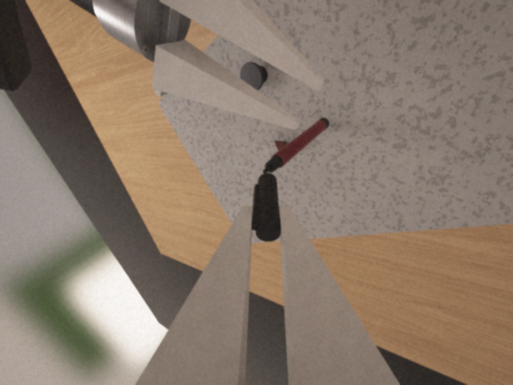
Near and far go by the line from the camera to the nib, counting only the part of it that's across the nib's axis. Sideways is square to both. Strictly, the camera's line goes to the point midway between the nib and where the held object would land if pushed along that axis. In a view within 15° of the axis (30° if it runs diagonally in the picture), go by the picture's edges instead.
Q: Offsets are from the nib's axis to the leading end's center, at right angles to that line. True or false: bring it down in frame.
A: False
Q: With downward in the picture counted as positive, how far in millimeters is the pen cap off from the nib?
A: +6.3 mm
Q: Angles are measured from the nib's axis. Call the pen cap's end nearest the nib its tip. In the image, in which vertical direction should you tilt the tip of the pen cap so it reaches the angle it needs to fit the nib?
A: Down
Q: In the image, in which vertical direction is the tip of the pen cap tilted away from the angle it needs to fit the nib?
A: Up
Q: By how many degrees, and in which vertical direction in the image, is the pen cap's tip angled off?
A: 24° up
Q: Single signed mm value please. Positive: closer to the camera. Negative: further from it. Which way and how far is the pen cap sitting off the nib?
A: 4.2
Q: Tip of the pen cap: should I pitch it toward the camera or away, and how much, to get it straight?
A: Toward, 22°
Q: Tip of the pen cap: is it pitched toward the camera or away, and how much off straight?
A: Away, 22°
